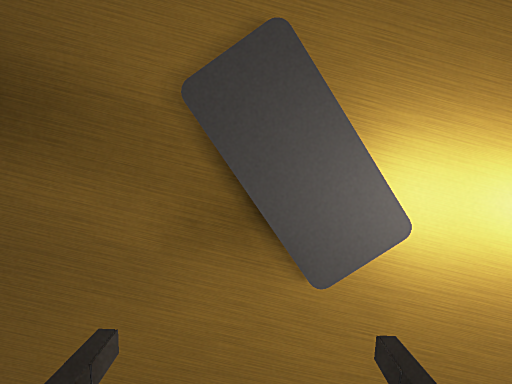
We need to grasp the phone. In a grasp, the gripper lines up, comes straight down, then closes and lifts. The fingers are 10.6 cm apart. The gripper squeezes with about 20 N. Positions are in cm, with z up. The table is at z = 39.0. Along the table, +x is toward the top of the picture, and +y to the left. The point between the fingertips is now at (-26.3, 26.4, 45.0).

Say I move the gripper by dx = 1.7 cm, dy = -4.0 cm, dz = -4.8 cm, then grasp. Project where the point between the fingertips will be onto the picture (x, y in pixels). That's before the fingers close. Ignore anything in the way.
(318, 260)

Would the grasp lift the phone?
No.
